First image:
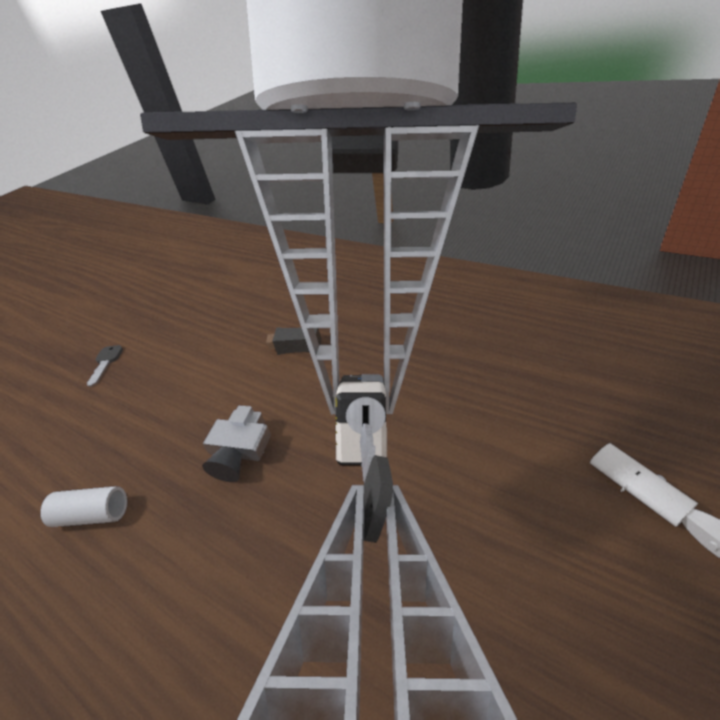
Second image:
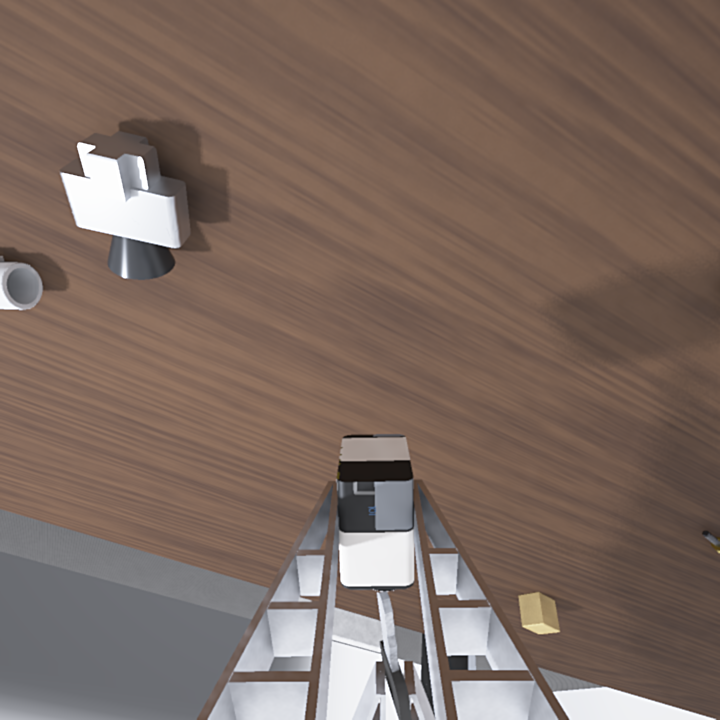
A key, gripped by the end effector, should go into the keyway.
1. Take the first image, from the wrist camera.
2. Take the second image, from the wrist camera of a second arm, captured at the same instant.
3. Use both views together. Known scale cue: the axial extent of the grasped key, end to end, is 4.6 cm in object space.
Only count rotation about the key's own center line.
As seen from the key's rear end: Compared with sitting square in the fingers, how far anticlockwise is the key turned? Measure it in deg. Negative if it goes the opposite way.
-16
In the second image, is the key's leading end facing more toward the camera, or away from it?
toward
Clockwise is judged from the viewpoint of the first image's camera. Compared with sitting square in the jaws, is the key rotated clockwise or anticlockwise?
clockwise
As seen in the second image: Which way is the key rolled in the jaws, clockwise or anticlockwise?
anticlockwise
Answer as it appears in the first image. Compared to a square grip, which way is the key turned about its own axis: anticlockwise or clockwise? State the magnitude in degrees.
clockwise, 16°
